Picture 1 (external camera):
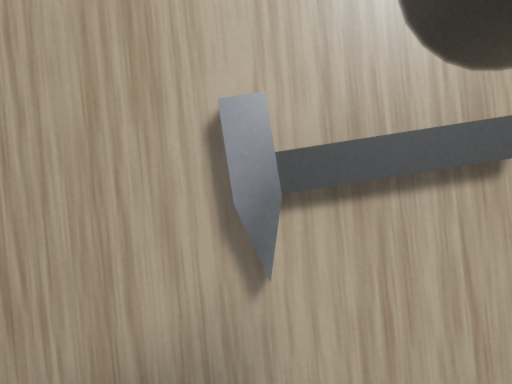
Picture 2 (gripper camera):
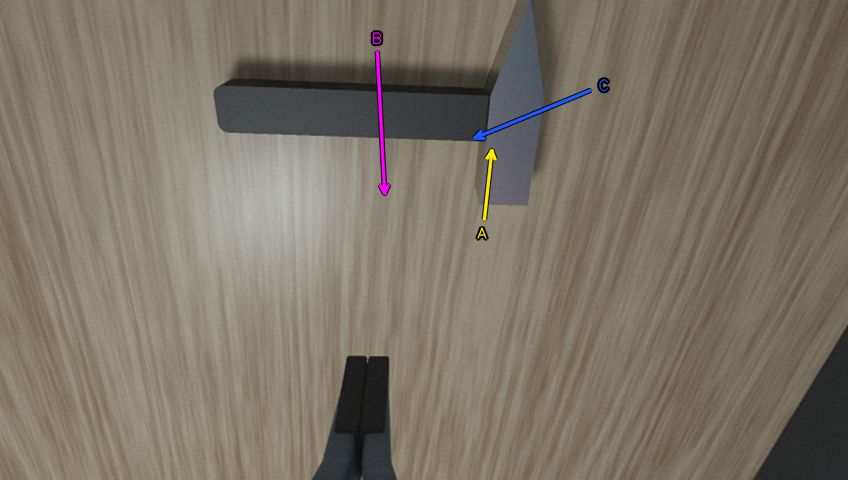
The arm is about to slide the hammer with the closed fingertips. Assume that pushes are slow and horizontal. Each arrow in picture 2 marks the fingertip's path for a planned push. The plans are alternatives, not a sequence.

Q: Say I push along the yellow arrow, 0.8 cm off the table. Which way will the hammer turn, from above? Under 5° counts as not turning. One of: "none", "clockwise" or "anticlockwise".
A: none

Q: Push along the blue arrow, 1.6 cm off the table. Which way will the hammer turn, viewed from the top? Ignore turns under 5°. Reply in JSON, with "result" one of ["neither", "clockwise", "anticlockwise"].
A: {"result": "neither"}
